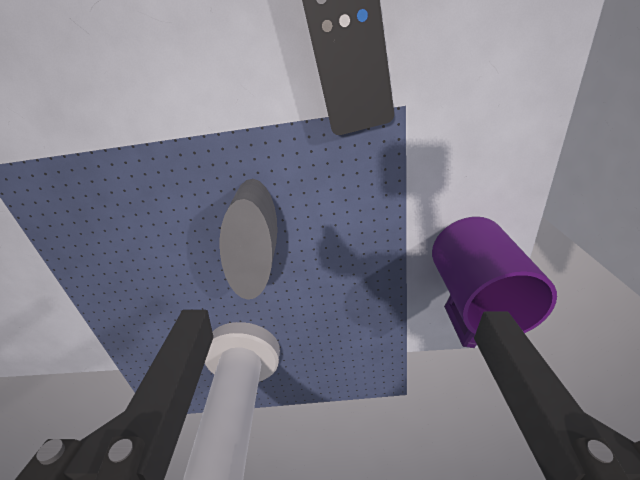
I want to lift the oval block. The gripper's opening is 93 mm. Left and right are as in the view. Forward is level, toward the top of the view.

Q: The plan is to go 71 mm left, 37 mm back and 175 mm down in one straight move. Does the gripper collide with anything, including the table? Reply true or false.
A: false
